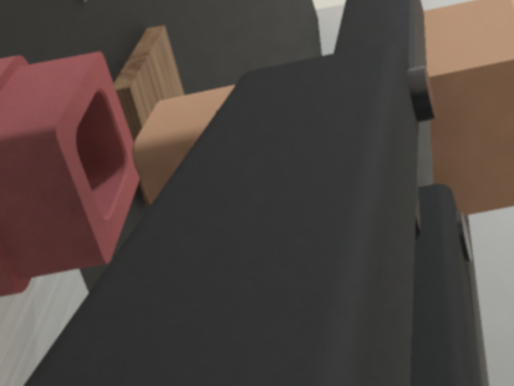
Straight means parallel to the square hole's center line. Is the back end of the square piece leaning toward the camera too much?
Yes
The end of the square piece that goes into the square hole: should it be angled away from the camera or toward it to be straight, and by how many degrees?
Toward the camera, 6°
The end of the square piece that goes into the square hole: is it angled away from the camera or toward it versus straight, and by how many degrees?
Away from the camera, 6°
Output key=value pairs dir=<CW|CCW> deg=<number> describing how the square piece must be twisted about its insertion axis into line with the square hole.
dir=CCW deg=3
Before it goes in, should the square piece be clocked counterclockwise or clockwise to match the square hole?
counterclockwise
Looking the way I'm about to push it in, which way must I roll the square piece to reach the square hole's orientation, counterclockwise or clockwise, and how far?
Counterclockwise, 3°.
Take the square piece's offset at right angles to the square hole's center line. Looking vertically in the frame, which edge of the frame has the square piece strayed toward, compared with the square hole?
The bottom edge
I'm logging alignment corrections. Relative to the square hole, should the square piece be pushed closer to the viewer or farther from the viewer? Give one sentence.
It should be pushed farther from the viewer.
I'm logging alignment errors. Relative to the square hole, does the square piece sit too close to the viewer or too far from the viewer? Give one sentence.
It sits too close to the viewer.
